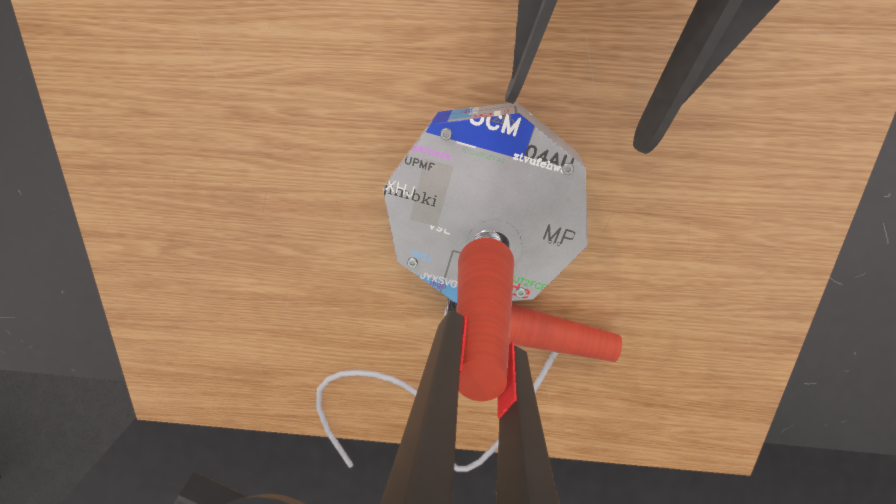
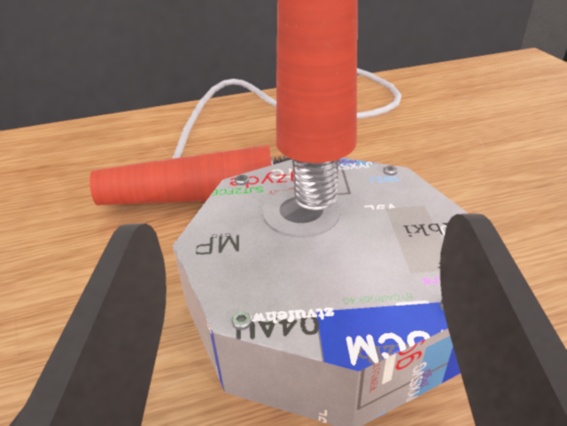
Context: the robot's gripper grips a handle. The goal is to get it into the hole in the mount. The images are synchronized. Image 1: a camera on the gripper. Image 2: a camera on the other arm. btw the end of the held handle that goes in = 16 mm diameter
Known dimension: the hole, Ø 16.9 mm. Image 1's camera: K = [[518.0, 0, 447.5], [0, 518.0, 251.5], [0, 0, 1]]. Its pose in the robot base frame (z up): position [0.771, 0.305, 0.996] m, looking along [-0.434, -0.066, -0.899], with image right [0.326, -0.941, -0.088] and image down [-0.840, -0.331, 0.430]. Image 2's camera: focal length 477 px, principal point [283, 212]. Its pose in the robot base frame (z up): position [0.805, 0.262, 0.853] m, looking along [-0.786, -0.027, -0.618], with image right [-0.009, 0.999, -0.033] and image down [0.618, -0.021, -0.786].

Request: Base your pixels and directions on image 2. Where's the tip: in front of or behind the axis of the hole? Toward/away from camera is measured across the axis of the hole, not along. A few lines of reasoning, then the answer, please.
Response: Image 2: tip at [315, 197], hole at [301, 209]
Image 1: tip at [487, 243], hole at [493, 245]
Let g be the gap along the axis, d the offset away from image 2's camera, and s the offset to the right in image 2
s ≈ 5.3 mm
In image 2 it looks 4.0 mm out along the axis: 0.79 g + 0.61 d - 0.01 s = 4.0
In image 1 it looks -1.5 mm out along the axis: 0.42 g + 0.84 d - 0.34 s = -1.5
Solving: g = 7.9 mm, d = -3.6 mm
Answer: In front
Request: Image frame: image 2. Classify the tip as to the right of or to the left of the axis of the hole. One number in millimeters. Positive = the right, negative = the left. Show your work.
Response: Tip at [315, 197], hole at [301, 209]
Gap along the axis ≈ 7.9 mm
Pushed straight in, it lands at [315, 214]
Its miss has a component of 13.9 px to the right
Scale that way ≈ 2.63 px/mm
Offset = 13.9 / 2.63 = 5.3 mm
Answer: 5.3
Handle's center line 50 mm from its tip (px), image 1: [484, 290]
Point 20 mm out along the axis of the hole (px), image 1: [493, 262]
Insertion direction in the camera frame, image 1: [0.09, -0.43, 0.90]
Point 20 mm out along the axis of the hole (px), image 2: [300, 164]
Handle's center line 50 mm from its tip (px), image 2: [316, 64]
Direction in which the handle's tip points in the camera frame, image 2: [0.03, 0.79, 0.62]
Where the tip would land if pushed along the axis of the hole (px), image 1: [487, 236]
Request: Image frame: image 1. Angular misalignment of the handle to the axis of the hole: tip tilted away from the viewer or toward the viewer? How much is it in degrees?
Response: 0°
